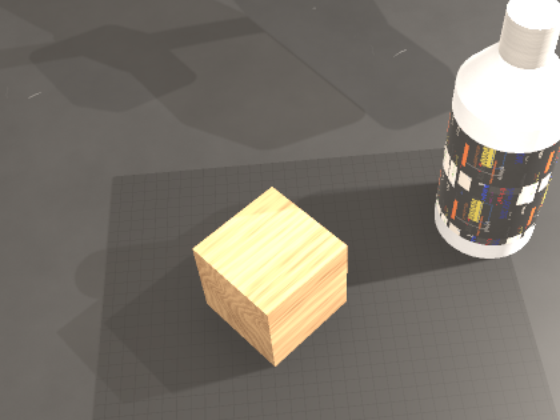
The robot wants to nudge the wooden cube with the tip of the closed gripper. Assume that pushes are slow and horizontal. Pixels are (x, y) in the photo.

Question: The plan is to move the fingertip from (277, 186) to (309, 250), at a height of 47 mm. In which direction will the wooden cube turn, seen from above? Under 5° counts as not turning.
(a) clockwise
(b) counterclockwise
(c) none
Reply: a
